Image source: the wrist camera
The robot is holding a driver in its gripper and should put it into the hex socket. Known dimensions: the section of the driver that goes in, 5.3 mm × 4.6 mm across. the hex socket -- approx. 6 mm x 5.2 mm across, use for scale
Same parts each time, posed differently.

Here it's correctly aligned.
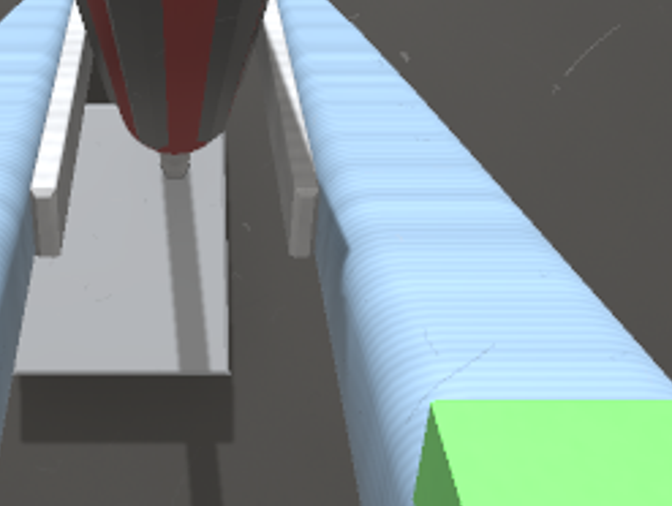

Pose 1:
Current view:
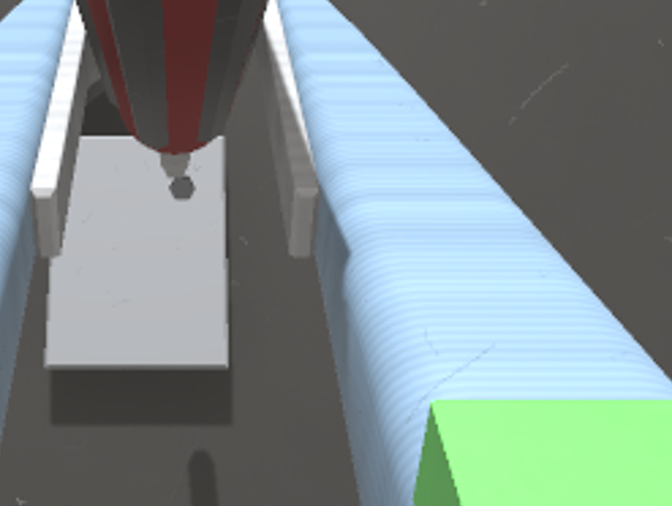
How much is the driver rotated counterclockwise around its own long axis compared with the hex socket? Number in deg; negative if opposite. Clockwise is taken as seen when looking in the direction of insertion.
0
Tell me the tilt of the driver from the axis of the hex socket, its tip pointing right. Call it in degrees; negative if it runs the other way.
0
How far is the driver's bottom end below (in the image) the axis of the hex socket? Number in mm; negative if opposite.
-0.9

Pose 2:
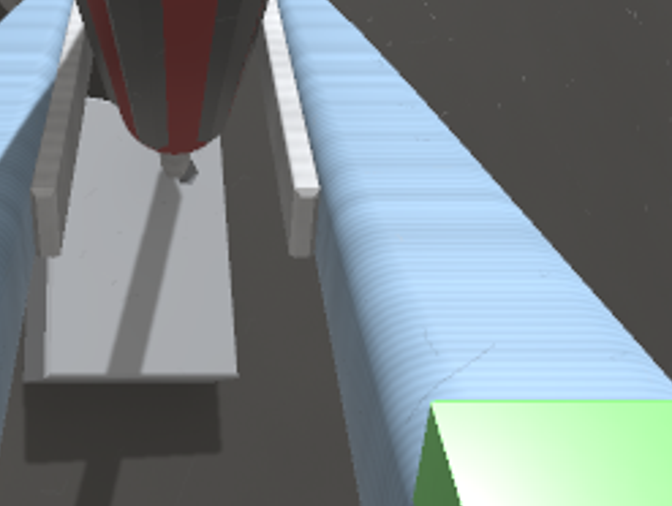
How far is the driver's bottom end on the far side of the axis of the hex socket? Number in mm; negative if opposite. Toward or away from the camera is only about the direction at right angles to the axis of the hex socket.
-3.3

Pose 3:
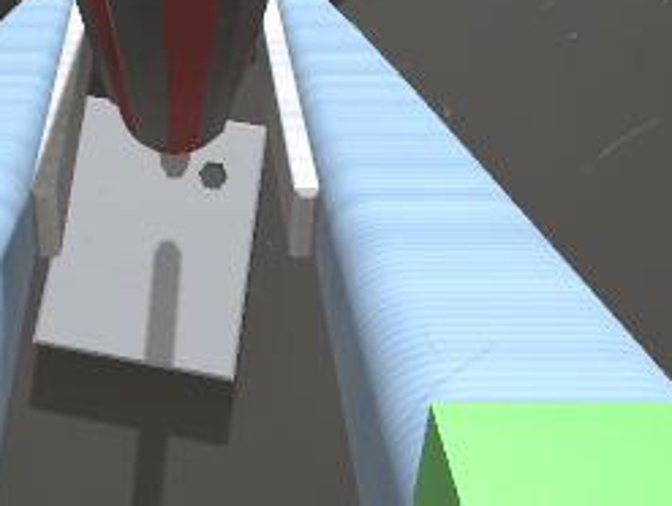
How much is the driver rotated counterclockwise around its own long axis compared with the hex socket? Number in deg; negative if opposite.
10
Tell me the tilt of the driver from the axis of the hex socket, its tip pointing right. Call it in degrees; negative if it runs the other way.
1
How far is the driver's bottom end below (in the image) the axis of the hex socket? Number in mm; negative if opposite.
-0.3

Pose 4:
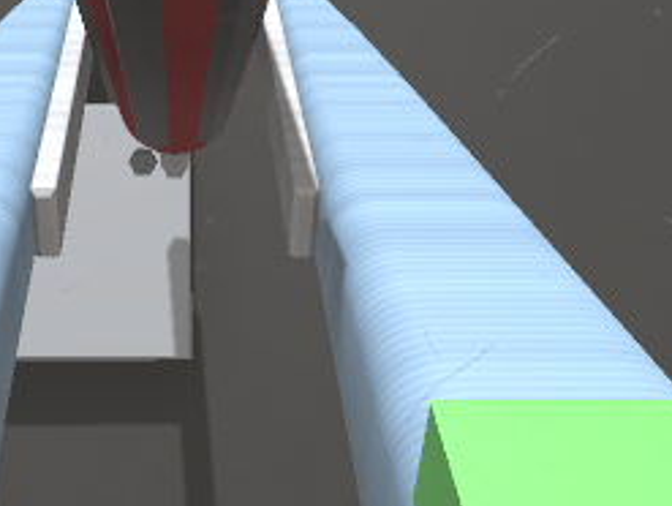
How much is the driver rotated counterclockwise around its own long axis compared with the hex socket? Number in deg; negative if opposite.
0
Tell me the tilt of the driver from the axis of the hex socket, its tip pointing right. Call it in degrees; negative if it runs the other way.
2
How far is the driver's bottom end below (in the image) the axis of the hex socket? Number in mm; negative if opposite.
2.2

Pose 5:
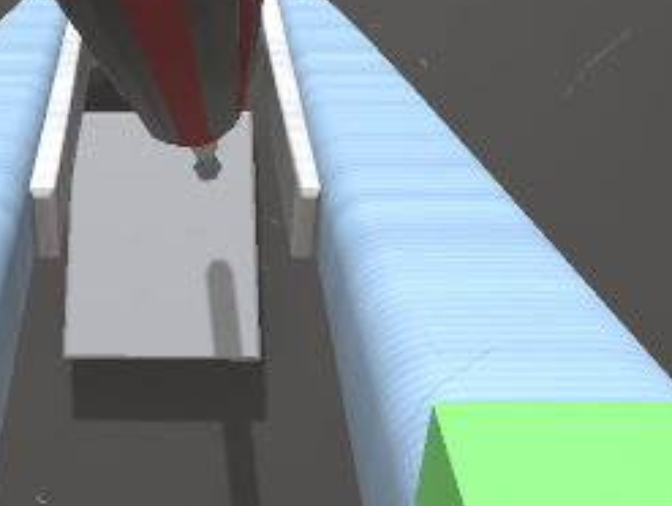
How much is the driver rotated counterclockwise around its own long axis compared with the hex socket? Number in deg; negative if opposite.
0
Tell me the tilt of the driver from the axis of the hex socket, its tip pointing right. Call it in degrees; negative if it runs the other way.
0
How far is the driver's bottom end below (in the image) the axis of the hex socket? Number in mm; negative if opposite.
-1.7
